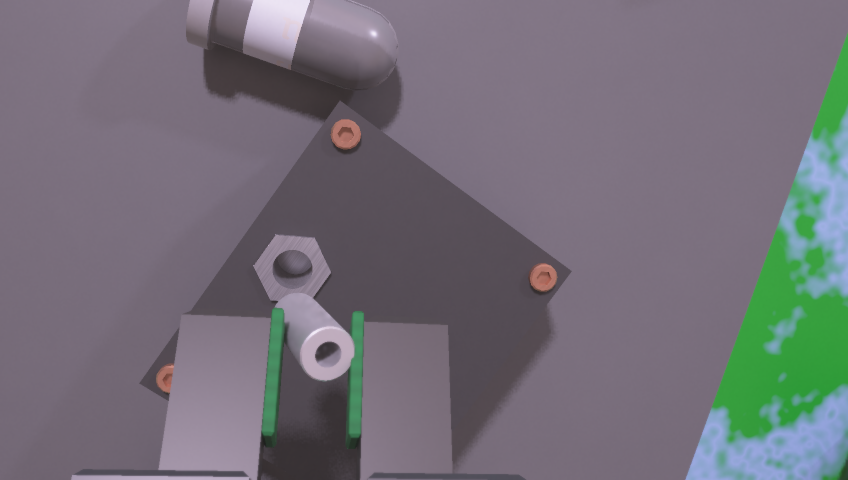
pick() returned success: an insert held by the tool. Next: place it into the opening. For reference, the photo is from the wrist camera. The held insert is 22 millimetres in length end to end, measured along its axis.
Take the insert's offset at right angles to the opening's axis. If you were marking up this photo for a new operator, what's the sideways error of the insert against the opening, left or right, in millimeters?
Right, 2.5 mm
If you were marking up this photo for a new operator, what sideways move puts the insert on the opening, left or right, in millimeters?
Left, 2.5 mm
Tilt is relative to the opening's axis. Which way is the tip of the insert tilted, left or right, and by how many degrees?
Left, 15.1 degrees
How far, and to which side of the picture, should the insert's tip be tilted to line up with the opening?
15.1° to the right
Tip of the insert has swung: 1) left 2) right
1
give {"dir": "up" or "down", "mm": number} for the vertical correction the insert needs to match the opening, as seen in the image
{"dir": "up", "mm": 0.7}
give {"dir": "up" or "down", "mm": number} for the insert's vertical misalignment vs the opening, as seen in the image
{"dir": "down", "mm": 0.7}
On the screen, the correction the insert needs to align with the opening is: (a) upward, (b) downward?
(a) upward
